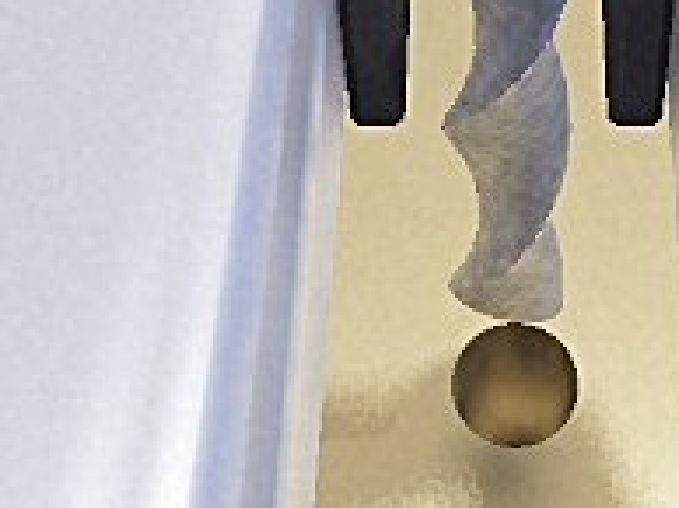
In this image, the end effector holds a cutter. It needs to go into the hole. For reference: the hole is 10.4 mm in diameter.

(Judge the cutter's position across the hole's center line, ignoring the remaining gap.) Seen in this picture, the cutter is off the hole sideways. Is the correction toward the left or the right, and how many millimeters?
Toward the right, 0.7 mm
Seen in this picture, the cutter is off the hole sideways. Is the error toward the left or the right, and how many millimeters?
Toward the left, 0.7 mm
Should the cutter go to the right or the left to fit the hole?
It should go to the right.
